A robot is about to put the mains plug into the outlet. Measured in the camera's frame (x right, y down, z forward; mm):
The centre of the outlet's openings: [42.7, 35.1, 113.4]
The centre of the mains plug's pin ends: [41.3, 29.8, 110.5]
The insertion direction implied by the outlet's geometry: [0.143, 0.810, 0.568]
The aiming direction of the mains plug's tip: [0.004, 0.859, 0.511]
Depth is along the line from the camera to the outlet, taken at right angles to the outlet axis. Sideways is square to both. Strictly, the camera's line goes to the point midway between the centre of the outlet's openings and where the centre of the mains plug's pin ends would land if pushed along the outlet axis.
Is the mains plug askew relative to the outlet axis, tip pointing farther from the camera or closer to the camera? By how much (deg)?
7 degrees closer
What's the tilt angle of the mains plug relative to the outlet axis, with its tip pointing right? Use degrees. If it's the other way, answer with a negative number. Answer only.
-6
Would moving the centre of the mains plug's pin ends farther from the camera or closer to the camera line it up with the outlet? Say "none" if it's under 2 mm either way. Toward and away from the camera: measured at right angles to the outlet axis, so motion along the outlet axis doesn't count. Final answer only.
none
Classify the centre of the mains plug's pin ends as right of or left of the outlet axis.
left
